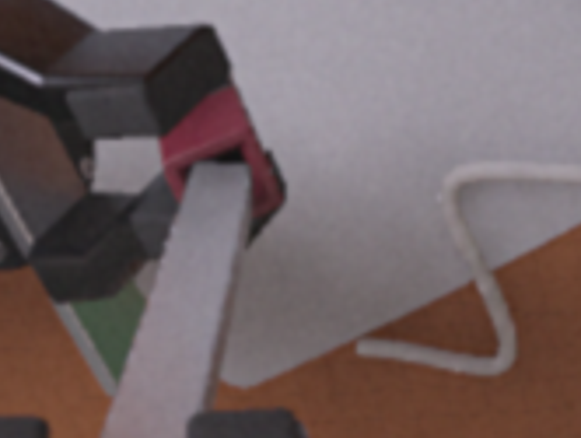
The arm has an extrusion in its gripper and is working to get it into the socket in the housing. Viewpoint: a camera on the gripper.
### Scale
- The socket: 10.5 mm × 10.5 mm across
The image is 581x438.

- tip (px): [222, 191]
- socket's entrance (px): [223, 184]
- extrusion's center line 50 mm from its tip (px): [182, 346]
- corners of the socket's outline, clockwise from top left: [184, 171], [241, 148], [262, 197], [207, 220]
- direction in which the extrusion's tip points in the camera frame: [0.20, -0.27, 0.94]
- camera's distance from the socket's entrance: 18.6 cm
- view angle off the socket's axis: 28°
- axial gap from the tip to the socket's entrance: 2.8 mm
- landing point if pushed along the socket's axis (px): [220, 184]
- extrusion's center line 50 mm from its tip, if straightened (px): [268, 364]
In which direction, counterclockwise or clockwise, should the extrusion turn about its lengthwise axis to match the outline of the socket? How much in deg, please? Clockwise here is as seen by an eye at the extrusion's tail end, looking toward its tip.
counterclockwise, 22°
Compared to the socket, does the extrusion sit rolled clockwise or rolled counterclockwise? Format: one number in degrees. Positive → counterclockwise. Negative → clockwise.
-22
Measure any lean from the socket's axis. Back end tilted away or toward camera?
toward
